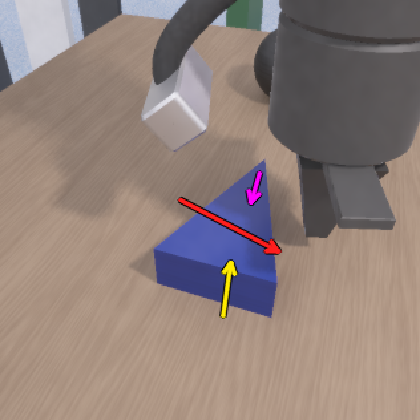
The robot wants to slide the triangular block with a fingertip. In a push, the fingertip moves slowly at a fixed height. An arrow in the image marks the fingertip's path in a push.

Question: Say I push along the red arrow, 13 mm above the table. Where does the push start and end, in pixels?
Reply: From (180, 200) to (278, 251)

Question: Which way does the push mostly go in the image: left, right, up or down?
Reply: right

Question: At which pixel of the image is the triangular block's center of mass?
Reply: (232, 240)

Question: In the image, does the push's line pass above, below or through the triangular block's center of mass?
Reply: Above it

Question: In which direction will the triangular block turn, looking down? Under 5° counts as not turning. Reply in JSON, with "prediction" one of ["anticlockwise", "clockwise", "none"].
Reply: {"prediction": "clockwise"}
